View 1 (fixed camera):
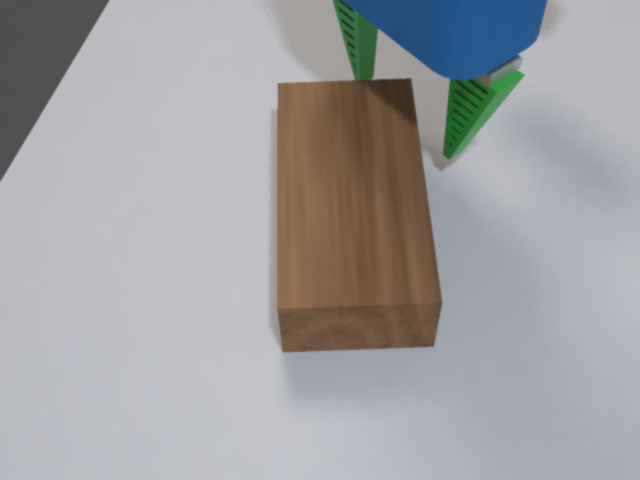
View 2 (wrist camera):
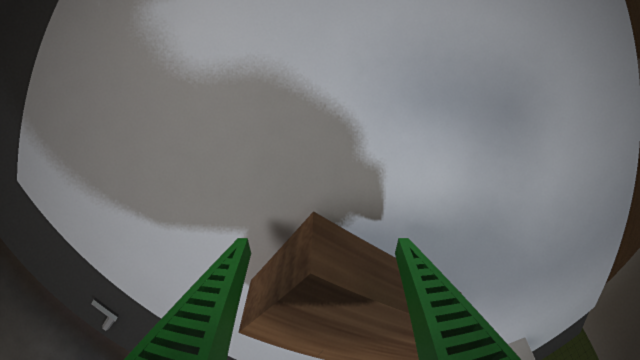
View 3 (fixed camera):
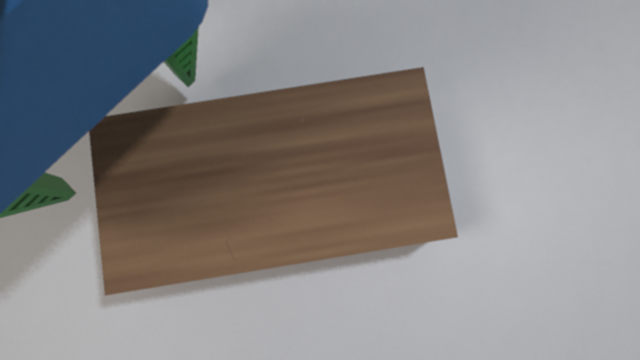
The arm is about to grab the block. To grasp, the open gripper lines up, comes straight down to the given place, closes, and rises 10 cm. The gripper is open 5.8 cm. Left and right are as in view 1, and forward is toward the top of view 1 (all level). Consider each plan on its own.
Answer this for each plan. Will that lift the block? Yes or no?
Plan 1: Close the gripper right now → No
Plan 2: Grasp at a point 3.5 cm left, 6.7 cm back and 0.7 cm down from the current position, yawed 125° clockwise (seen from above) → No
